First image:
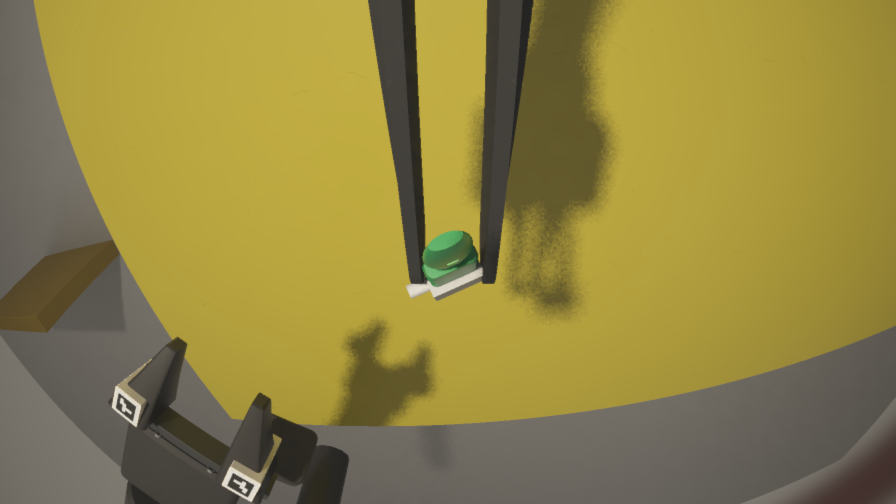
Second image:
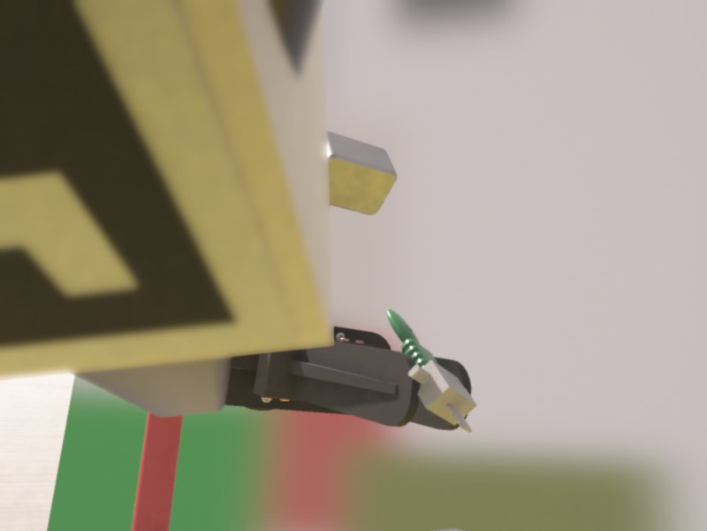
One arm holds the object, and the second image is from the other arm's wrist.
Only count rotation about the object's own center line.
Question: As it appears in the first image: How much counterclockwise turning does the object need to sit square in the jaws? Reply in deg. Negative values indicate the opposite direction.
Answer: -23.7
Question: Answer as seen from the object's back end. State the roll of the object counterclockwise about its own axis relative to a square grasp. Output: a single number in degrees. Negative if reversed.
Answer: 23.7
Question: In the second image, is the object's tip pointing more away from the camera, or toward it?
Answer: toward
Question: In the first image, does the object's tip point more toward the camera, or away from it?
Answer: away
